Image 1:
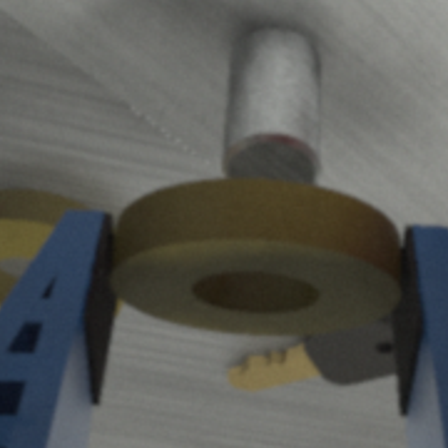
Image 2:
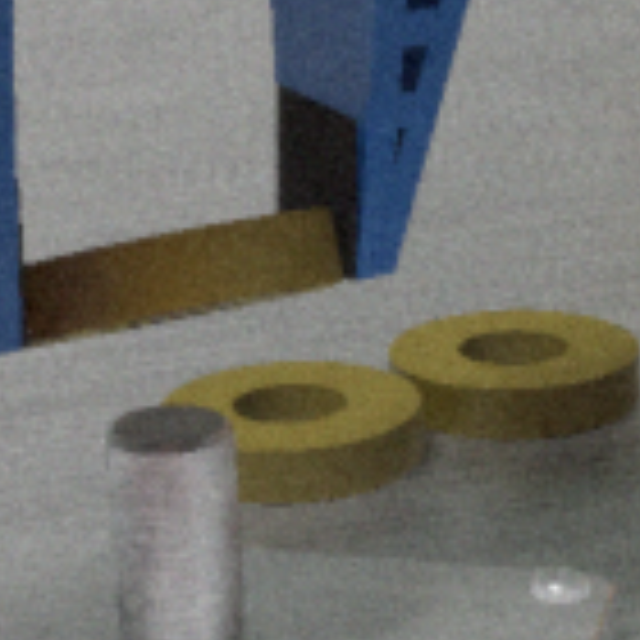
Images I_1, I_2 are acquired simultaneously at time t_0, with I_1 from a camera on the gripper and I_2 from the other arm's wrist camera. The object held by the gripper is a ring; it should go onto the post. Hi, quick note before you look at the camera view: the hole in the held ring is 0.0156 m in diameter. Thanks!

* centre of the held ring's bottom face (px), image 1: (259, 236)
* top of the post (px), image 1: (271, 174)
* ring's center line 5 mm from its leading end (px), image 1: (256, 274)
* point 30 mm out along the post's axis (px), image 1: (265, 363)
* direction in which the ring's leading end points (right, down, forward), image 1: [0.03, -0.89, 0.45]
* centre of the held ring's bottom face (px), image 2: (172, 318)
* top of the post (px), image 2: (168, 423)
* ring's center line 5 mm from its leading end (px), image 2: (162, 269)
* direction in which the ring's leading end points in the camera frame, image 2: [0.20, 0.98, 0.04]
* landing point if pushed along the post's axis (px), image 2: (179, 421)
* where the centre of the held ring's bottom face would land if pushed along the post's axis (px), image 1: (261, 173)

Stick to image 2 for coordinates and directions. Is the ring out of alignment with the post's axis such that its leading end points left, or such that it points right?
right

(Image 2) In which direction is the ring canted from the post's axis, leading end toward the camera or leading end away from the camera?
toward

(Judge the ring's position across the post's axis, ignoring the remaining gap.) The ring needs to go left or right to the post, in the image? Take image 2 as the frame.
Left

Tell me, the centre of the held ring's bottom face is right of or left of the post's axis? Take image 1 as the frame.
left

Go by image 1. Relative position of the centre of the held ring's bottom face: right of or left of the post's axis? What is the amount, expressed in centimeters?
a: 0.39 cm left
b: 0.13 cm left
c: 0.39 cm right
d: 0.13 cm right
b
